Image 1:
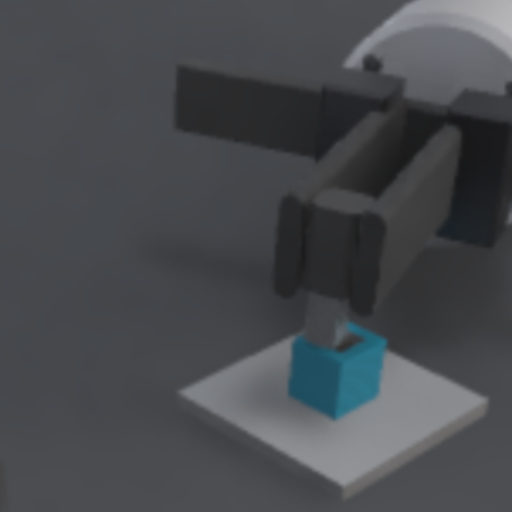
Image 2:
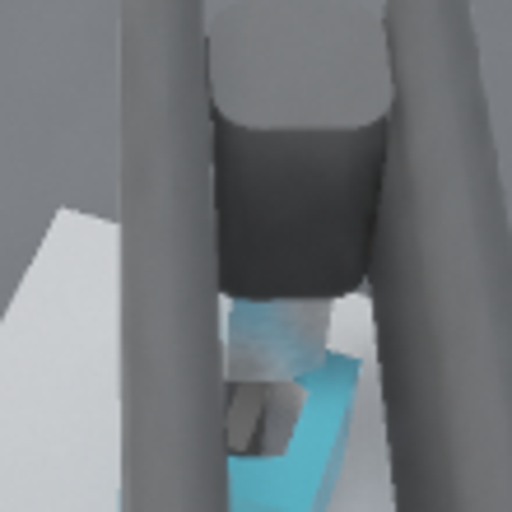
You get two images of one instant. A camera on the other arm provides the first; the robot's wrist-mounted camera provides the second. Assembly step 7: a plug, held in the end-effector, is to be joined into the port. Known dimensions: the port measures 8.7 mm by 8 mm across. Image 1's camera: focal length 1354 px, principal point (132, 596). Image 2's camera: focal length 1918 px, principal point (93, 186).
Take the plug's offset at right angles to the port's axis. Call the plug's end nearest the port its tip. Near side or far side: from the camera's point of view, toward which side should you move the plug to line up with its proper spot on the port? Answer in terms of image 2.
Near side

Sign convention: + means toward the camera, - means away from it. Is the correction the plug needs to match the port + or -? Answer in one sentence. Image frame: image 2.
The correction is +.

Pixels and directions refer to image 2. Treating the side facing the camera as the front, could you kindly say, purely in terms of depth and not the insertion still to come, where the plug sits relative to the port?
Behind it

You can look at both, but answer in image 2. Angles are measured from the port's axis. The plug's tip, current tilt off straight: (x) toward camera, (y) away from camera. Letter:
y

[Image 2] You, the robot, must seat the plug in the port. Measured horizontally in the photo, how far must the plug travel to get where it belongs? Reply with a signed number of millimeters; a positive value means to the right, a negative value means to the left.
-1.3 mm

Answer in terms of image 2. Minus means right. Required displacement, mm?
1.3 mm

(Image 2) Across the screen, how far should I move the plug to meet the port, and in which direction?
1.3 mm to the left

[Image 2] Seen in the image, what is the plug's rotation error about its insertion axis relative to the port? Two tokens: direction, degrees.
anticlockwise 21

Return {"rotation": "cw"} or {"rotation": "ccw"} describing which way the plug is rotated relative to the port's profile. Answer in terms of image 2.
{"rotation": "ccw"}

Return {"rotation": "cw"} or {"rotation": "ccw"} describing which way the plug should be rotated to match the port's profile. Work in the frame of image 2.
{"rotation": "cw"}
